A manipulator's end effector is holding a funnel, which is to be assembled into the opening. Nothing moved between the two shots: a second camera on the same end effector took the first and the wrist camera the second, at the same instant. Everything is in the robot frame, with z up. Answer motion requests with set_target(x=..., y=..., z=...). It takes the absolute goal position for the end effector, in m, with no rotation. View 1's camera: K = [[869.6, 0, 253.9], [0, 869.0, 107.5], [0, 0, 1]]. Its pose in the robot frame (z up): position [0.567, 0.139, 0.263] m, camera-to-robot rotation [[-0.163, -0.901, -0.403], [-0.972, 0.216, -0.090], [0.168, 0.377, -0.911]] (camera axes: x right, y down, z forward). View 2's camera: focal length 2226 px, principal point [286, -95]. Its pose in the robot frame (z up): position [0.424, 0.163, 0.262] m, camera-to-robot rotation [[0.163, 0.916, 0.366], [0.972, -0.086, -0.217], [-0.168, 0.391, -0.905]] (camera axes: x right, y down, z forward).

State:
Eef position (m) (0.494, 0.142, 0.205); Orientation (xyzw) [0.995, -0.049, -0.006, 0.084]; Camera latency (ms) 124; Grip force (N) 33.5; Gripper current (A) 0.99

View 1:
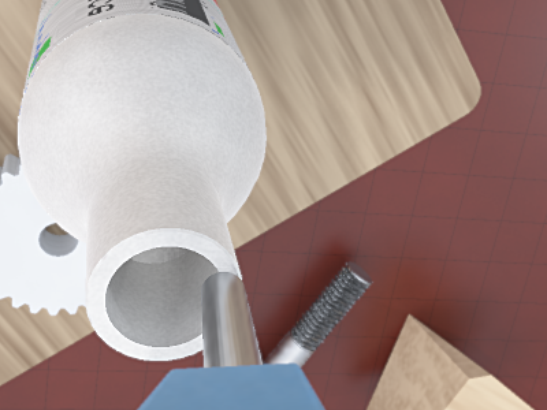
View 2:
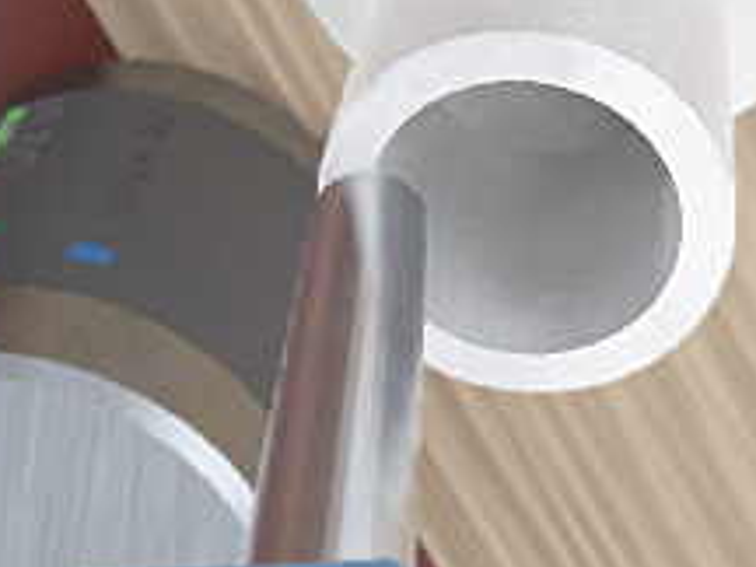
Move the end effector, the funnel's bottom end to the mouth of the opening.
set_target(x=0.495, y=0.151, z=0.205)
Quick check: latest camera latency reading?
124 ms
